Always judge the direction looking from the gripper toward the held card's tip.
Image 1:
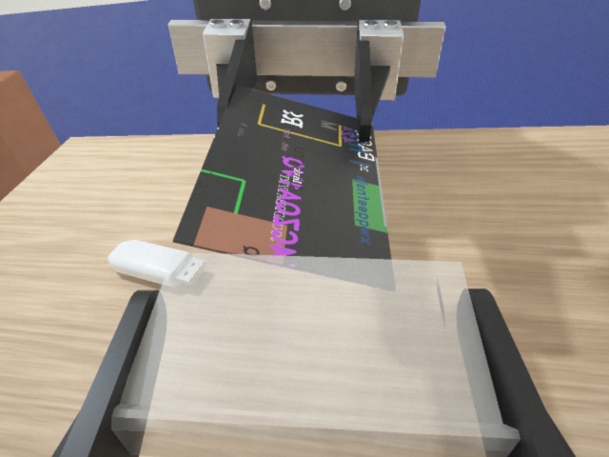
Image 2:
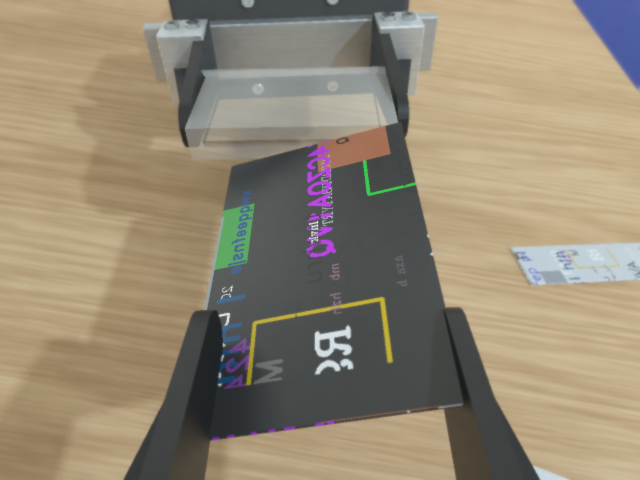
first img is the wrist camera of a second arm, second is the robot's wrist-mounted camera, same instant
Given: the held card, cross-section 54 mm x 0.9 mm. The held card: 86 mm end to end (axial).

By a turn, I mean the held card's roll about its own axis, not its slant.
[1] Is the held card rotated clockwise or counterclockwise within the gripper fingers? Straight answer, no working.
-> counterclockwise
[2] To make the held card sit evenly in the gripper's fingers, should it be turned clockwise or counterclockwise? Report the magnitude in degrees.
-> clockwise, 16°
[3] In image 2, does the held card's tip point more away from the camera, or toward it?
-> away
